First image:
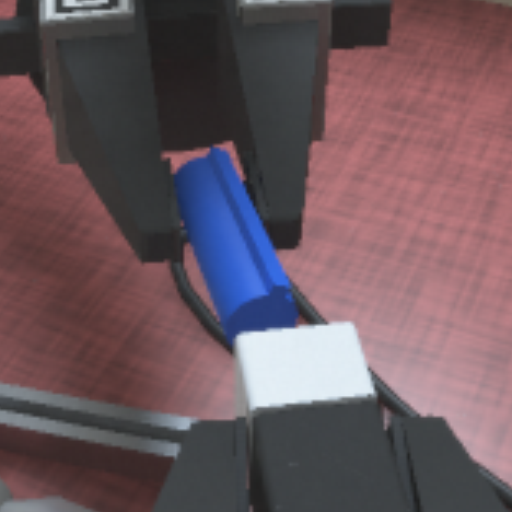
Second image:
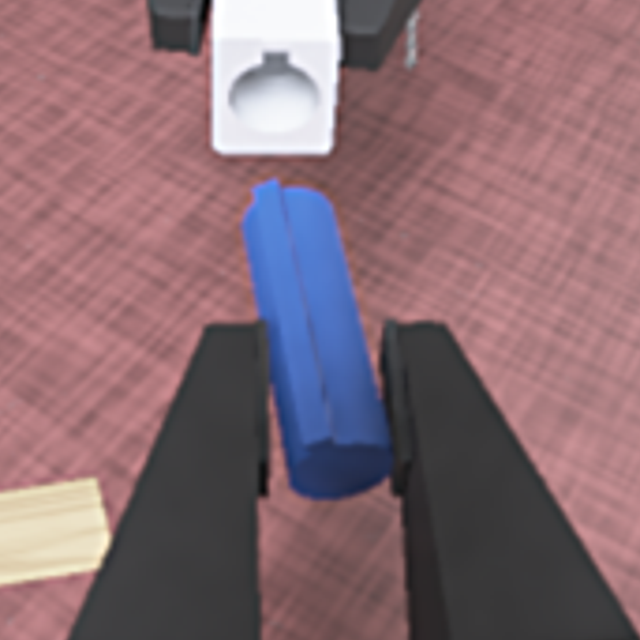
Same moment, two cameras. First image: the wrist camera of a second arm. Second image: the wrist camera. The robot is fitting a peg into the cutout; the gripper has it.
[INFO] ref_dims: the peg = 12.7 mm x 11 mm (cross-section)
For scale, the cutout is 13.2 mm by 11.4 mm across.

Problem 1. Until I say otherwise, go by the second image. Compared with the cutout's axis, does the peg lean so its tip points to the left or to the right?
left
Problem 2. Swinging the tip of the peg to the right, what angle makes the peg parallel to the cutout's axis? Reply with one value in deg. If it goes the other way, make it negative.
8
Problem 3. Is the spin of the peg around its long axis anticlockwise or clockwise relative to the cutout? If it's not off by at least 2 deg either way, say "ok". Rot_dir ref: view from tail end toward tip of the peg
anticlockwise
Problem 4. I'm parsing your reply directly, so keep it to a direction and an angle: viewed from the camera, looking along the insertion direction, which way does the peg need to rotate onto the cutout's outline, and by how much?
clockwise 24°
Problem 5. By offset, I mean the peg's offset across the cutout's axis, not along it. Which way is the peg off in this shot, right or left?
It's off to the right.
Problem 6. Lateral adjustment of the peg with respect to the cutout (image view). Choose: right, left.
Left
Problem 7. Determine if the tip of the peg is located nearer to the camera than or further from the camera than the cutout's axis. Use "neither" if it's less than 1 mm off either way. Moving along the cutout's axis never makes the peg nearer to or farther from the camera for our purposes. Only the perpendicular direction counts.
further
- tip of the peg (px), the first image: [261, 323]
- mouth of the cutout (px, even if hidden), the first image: [293, 378]
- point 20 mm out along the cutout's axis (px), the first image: [268, 274]
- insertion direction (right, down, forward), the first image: [0.15, 0.65, -0.75]
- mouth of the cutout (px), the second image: [274, 97]
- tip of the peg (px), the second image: [287, 221]
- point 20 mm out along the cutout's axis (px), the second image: [276, 216]
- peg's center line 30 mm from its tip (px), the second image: [334, 436]
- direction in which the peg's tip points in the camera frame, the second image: [-0.13, -0.67, 0.73]
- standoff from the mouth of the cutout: 15.7 mm
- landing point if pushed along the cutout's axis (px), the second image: [285, 129]
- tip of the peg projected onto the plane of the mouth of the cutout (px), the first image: [280, 406]
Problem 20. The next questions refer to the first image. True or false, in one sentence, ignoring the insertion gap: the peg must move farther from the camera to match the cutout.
False, it must not move farther from the camera.
